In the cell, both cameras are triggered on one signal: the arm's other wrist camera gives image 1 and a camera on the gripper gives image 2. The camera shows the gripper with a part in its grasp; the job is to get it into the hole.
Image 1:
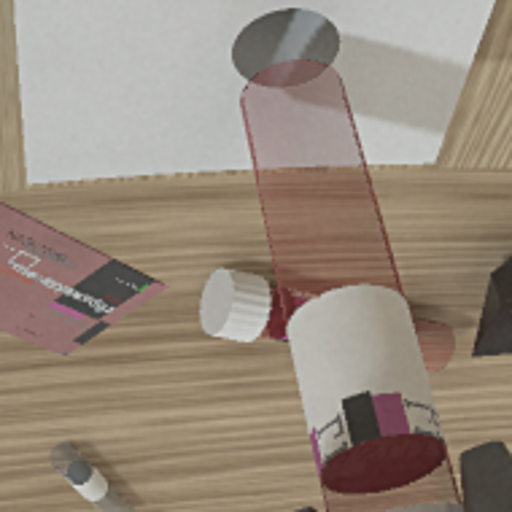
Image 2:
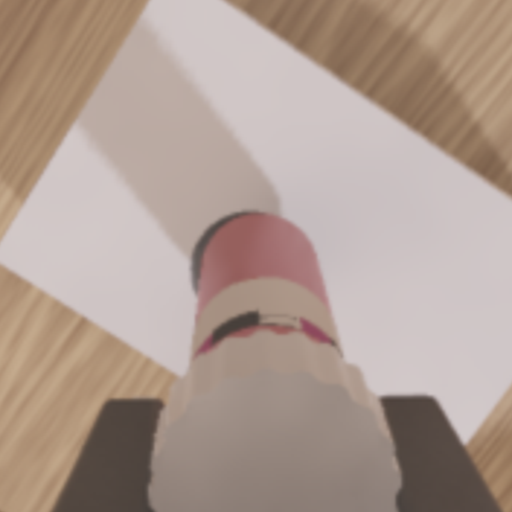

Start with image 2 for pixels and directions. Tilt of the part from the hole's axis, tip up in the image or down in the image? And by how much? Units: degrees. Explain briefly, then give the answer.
Tip at [260, 270]
50 mm back along its center line: [265, 350]
If it were straight, that would be at [270, 348]
The difference has a component of 1.6 px down in the image
At about 7.64 px/mm, that's 1.6 / 7.64 = 0.2 mm
Its rear end leans asin(0.2 / 50) = 0° that way
Answer: 0°
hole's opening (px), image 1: [286, 49]
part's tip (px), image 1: [291, 93]
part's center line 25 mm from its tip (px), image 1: [317, 197]
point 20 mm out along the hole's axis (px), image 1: [304, 126]
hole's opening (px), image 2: [249, 270]
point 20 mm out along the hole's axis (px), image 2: [252, 296]
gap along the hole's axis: 9.4 mm
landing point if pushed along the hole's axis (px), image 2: [258, 259]
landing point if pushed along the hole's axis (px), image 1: [283, 58]

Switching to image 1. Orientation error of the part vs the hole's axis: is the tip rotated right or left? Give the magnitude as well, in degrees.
1° left
